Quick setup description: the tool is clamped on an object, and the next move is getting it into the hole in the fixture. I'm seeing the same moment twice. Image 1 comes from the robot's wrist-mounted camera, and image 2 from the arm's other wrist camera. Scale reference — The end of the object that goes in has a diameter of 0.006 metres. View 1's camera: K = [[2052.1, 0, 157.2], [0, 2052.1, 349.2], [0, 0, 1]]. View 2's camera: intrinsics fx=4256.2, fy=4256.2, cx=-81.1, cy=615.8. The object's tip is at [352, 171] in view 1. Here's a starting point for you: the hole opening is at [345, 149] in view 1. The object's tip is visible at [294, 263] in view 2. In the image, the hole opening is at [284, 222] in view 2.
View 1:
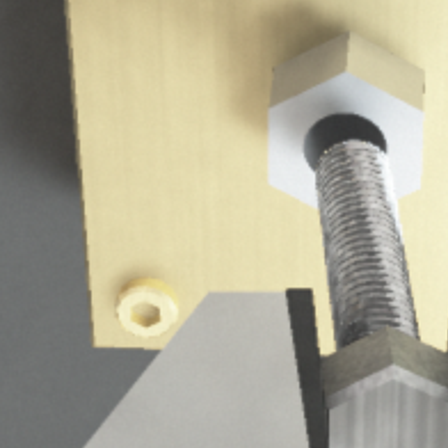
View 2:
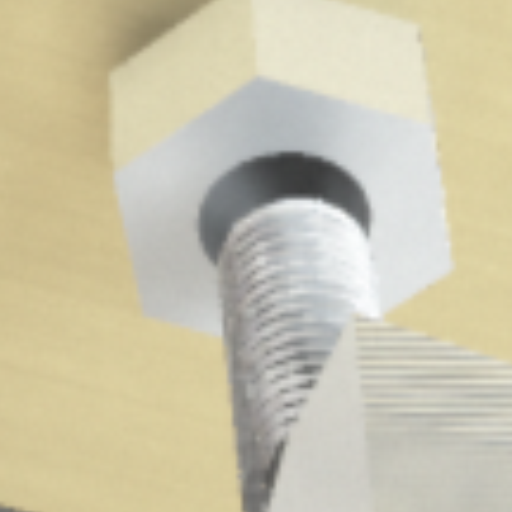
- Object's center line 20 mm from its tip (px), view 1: [374, 318]
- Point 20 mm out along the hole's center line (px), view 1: [332, 295]
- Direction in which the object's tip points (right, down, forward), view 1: [0.00, -0.59, 0.81]
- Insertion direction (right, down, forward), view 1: [0.12, -0.61, 0.79]
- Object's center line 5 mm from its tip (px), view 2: [303, 333]
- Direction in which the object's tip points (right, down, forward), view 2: [0.00, -0.59, 0.81]
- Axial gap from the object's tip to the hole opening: 3 mm
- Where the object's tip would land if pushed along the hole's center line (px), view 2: [289, 208]
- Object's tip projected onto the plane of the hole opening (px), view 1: [353, 148]

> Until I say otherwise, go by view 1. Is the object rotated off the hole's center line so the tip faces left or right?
Left

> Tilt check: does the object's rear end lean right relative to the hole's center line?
Yes

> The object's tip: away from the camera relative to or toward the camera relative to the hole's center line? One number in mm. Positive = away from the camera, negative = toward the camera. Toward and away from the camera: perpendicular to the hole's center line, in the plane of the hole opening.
0

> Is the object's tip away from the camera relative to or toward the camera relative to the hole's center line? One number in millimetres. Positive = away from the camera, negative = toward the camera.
0

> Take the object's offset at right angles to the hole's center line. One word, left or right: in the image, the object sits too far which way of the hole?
right

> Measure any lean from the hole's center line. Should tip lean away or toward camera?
toward
